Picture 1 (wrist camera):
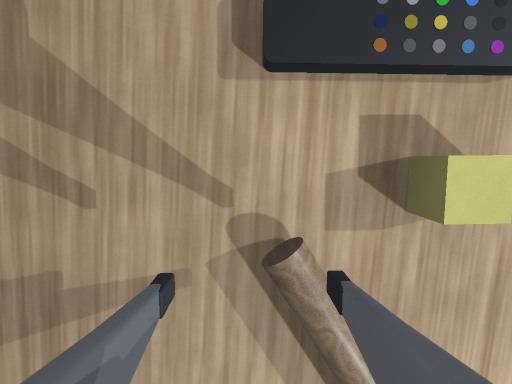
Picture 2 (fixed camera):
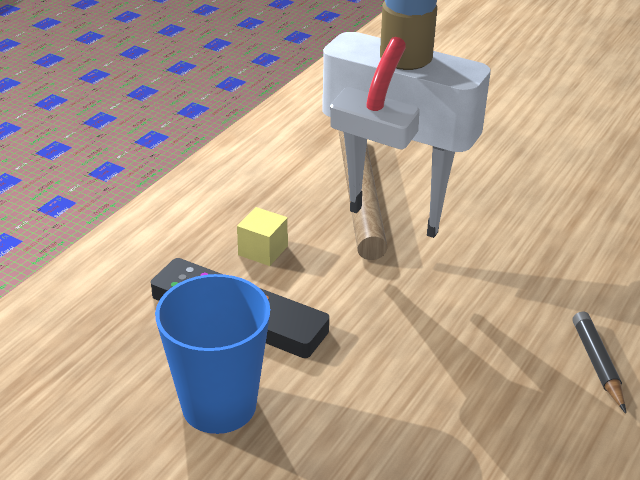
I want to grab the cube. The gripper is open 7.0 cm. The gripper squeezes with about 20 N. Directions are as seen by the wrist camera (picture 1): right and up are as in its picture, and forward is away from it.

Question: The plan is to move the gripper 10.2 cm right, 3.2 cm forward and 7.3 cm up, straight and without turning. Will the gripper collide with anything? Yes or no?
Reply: Yes

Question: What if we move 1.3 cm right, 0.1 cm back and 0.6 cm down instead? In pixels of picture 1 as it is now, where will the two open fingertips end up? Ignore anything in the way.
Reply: (202, 297) and (355, 294)

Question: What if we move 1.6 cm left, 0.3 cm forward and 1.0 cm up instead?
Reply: (143, 261) and (292, 259)

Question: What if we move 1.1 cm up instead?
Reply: (175, 261) and (326, 259)

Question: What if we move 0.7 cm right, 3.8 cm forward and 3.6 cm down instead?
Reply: (205, 324) and (323, 321)
